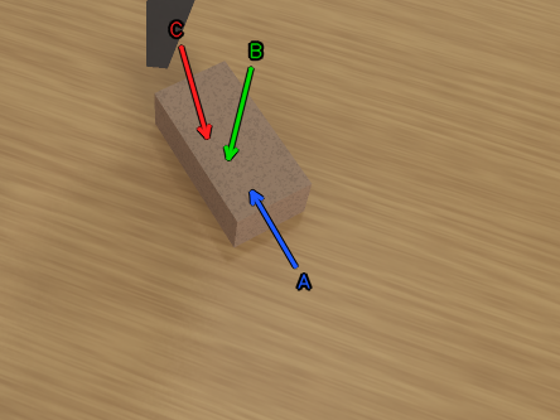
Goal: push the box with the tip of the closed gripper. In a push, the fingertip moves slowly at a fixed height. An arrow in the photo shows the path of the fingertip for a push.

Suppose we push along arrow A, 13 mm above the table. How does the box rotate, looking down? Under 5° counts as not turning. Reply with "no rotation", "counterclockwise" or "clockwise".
no rotation
